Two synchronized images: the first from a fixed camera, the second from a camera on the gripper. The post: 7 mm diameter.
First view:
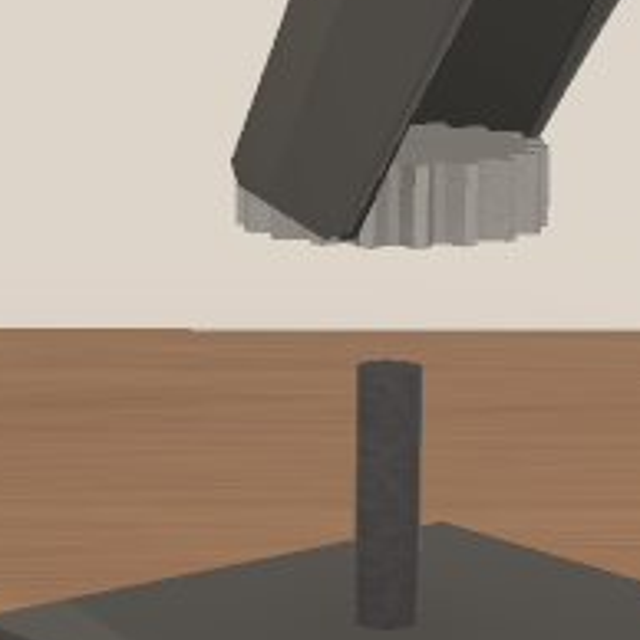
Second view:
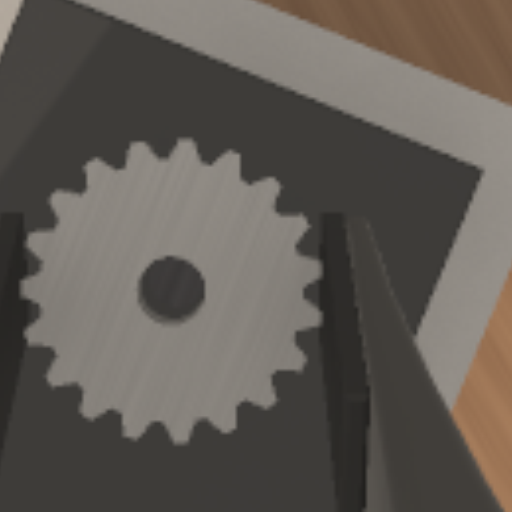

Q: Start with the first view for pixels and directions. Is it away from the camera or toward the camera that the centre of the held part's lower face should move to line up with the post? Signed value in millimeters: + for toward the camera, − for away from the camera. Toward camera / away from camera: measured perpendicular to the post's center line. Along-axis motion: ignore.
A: 0
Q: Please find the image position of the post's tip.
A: (389, 366)
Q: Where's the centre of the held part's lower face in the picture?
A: (391, 222)
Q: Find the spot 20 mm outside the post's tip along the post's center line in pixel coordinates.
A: (392, 179)
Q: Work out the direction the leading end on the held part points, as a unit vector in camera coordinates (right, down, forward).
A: [0.00, 0.98, 0.22]
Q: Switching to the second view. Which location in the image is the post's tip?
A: (177, 278)
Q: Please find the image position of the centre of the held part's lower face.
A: (173, 286)
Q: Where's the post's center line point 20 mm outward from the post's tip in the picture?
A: (172, 288)
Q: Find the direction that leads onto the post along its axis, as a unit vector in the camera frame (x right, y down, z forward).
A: [0.00, -0.01, 1.00]
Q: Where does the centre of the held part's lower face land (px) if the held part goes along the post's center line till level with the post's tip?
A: (177, 278)
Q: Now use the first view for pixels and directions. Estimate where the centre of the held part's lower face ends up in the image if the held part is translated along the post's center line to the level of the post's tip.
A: (389, 366)
